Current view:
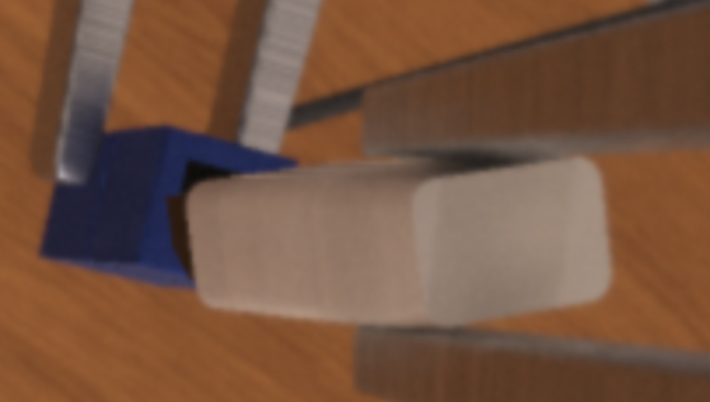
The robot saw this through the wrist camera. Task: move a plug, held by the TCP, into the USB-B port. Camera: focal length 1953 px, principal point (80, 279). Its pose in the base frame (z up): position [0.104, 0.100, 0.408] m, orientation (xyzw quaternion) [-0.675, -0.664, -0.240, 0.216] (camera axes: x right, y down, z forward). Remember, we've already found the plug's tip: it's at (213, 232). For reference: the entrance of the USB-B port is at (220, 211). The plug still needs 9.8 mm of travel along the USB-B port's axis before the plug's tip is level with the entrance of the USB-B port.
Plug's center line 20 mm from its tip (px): (320, 235)
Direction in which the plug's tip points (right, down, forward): [-0.34, -0.03, 0.94]
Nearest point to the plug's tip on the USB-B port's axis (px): (266, 211)
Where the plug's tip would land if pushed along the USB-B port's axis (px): (169, 231)
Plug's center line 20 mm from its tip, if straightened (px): (320, 235)

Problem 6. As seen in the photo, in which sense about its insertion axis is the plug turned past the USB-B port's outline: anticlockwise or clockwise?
anticlockwise

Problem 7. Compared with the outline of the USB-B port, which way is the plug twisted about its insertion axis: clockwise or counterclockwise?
It's twisted counterclockwise.

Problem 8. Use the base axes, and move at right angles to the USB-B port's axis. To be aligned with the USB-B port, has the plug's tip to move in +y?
Yes

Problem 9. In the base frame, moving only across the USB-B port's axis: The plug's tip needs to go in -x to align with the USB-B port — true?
Yes

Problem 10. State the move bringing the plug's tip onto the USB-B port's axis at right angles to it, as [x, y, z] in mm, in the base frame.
[-1.7, 4.8, 1.5]

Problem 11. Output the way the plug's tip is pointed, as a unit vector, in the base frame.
[0.00, 0.31, -0.95]

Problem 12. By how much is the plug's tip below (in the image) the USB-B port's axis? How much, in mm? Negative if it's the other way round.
1.9

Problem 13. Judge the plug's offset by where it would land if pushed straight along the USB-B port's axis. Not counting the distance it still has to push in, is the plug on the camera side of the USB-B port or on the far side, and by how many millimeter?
On the camera side, 5.0 mm.

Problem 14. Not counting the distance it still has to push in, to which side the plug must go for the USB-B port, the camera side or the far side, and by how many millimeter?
To the far side, 5.0 mm.

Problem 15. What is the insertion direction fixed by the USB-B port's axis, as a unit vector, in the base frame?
[0.00, 0.31, -0.95]
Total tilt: 0 deg
